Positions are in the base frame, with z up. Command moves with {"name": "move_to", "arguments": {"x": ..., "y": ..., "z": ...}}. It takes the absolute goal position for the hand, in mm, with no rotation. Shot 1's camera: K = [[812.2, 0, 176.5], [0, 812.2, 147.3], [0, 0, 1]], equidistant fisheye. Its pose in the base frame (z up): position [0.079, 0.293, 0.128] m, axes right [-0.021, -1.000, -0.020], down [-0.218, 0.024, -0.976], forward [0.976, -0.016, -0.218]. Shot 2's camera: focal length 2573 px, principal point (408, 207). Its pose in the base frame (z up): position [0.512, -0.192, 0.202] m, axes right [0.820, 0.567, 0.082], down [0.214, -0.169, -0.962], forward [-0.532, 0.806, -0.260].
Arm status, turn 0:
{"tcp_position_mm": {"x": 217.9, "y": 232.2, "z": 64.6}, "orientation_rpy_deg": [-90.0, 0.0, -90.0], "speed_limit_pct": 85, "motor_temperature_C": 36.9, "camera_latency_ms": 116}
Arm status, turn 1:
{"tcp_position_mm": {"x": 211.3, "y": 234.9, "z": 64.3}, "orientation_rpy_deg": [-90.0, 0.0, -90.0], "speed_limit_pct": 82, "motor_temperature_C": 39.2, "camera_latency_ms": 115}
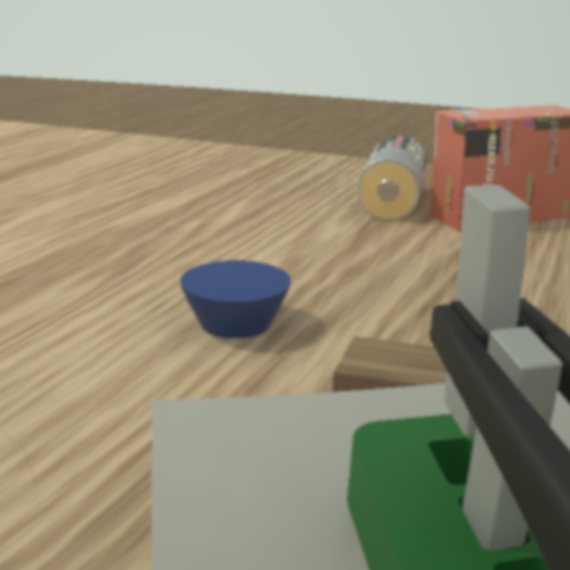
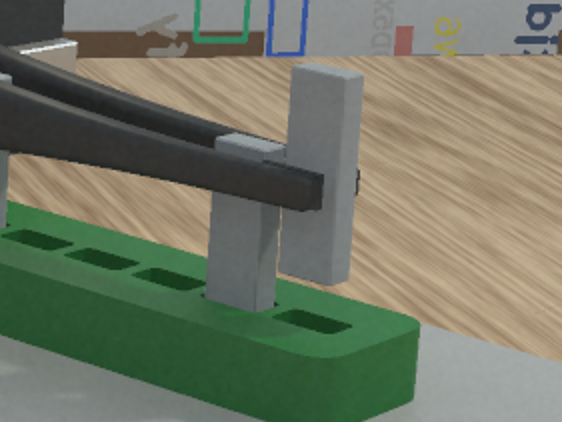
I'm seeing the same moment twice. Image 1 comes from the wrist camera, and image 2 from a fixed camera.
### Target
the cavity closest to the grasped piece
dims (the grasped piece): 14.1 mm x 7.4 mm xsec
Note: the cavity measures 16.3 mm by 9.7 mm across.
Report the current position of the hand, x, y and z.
{"x": 211.3, "y": 234.9, "z": 64.3}
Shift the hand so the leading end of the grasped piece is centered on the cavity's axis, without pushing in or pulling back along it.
{"name": "move_to", "arguments": {"x": 211.3, "y": 235.9, "z": 64.3}}
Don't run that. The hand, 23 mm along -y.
{"name": "move_to", "arguments": {"x": 211.3, "y": 211.9, "z": 64.3}}
